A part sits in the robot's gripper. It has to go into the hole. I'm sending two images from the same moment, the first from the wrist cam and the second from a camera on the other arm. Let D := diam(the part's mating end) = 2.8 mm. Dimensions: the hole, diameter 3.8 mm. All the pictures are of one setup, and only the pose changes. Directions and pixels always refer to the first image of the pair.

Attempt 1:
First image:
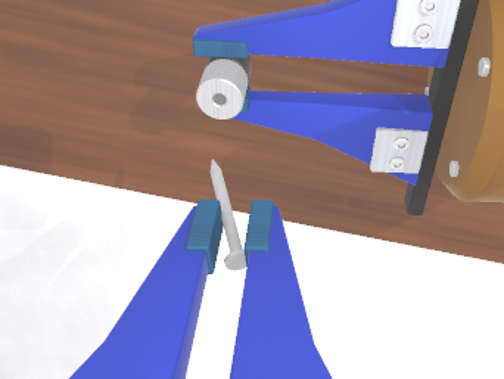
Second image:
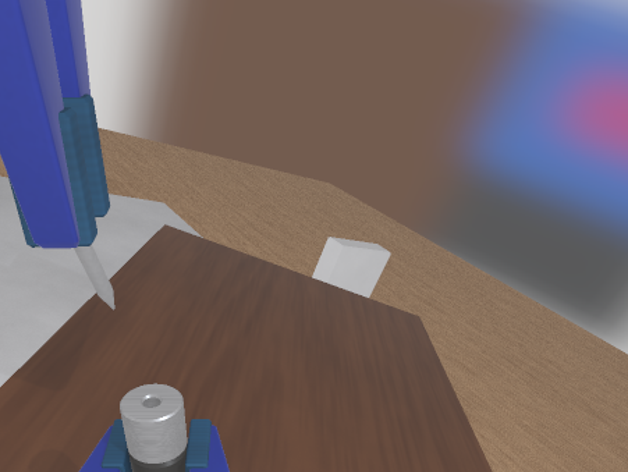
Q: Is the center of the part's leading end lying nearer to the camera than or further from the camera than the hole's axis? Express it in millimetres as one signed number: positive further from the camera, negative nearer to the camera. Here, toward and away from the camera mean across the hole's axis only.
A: 3.5
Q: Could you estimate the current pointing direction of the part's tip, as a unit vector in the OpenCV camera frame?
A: [-0.30, -0.73, 0.61]

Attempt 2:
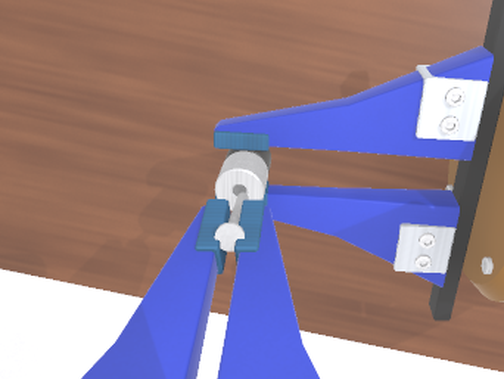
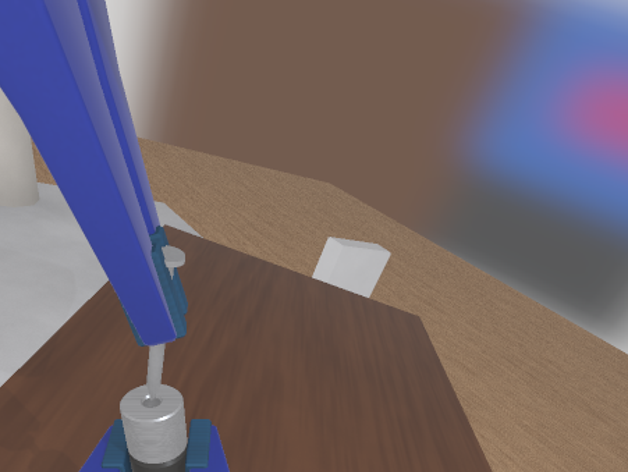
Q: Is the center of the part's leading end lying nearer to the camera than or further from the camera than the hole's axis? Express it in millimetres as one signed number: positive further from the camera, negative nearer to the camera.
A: -0.9
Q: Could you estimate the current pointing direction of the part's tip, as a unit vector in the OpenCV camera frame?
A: [-0.04, -0.29, 0.96]

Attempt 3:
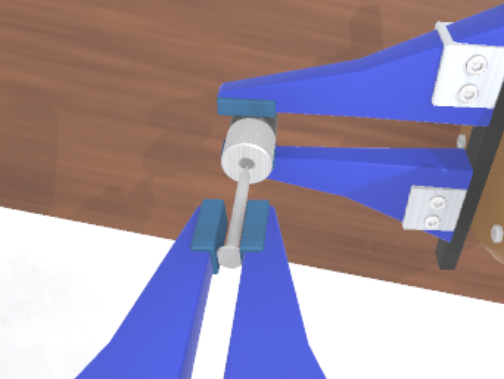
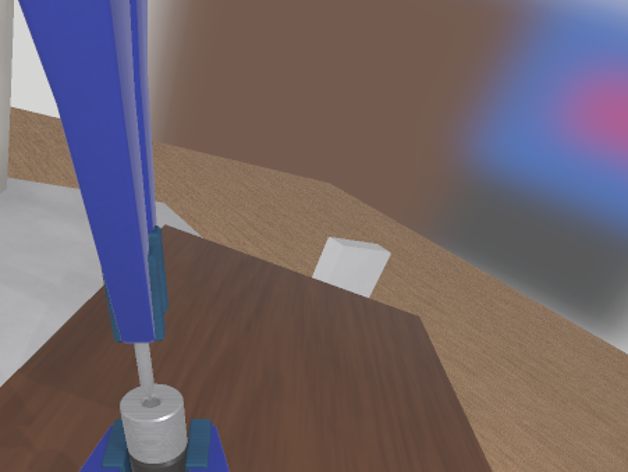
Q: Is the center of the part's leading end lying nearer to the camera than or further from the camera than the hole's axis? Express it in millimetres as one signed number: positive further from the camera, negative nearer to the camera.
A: 0.3
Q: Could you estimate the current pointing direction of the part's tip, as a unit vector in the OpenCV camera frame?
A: [0.01, -0.65, 0.76]

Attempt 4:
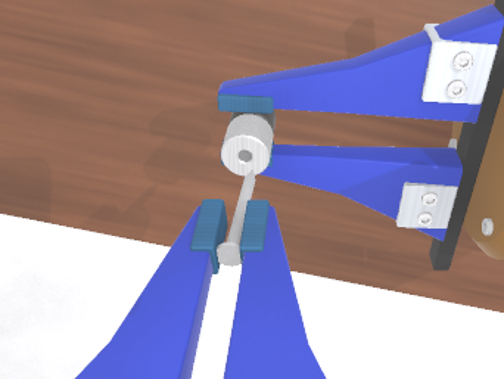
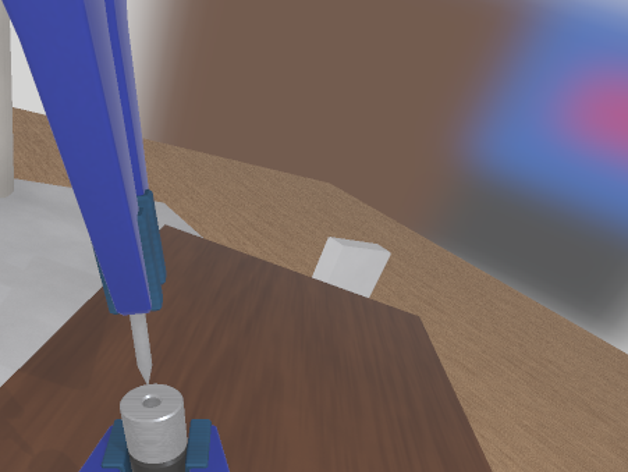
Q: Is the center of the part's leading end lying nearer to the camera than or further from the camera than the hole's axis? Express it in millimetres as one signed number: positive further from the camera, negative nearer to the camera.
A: -0.9
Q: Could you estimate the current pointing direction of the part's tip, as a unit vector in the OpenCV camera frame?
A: [0.05, -0.60, 0.80]
